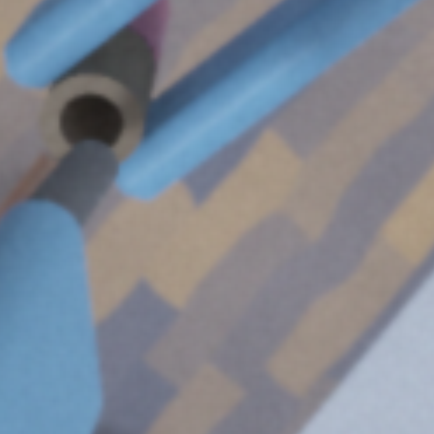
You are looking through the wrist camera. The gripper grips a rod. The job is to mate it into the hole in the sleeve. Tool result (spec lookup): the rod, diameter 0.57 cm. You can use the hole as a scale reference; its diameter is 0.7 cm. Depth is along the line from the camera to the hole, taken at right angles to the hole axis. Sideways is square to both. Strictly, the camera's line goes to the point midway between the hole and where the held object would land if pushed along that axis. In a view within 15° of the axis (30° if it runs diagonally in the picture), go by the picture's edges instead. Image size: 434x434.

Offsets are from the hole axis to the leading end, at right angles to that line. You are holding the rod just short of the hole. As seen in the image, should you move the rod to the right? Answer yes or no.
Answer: No
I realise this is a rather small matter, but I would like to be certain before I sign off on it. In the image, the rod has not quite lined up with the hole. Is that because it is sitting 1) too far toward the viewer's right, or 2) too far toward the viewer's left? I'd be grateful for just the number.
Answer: 1
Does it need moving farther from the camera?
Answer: No.
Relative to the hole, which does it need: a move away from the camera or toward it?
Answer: toward
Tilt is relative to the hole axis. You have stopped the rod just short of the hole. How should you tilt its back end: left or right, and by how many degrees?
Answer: Right, 7°
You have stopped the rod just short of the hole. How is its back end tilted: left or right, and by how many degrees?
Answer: Left, 7°
